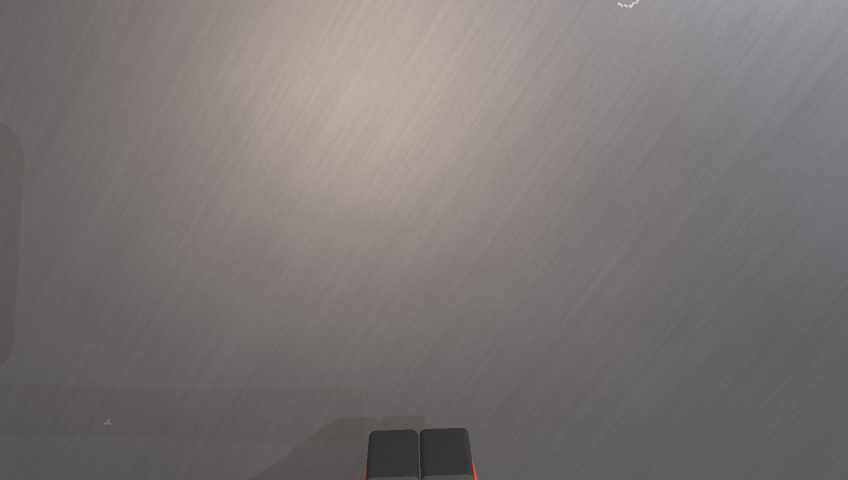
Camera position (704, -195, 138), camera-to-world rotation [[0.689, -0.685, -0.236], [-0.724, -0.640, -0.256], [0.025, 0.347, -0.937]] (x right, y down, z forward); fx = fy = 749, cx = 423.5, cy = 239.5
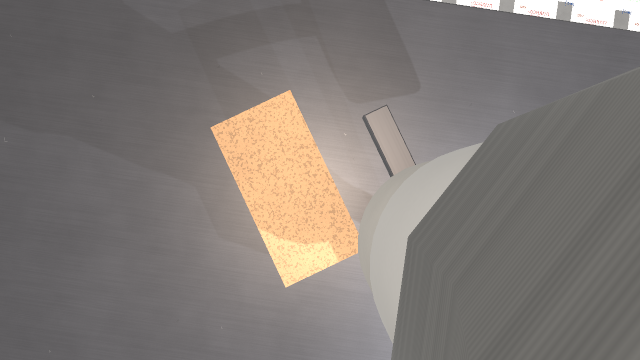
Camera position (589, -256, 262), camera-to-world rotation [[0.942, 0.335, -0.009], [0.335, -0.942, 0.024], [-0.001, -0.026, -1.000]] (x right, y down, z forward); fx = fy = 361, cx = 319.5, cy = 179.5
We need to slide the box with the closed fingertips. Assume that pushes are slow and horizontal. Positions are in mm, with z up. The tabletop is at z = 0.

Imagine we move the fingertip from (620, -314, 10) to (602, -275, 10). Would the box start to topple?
No
